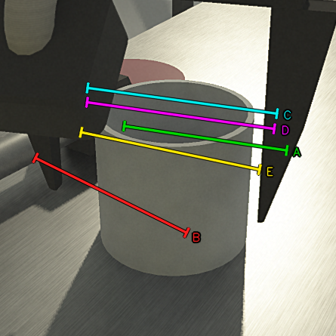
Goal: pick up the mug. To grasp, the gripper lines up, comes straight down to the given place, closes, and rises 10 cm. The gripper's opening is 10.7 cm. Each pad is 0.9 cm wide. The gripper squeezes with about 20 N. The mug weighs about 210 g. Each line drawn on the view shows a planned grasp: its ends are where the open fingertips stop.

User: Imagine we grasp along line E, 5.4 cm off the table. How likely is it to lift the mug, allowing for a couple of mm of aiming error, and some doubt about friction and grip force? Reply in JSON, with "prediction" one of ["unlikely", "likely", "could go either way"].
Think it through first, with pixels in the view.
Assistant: Open fingertips: (81, 132) and (259, 169)
Way in: clear.
The fingers overlap it by 2.3 cm from their tips.
Width at the pads: 8.3 cm
Once gripped, the pads press on it head-on.
Weight: about 210 g
Center of mass: (171, 178), 0.8 cm horizontally from the middle of where it's gripped
The pads can hold that.
Answer: {"prediction": "likely"}
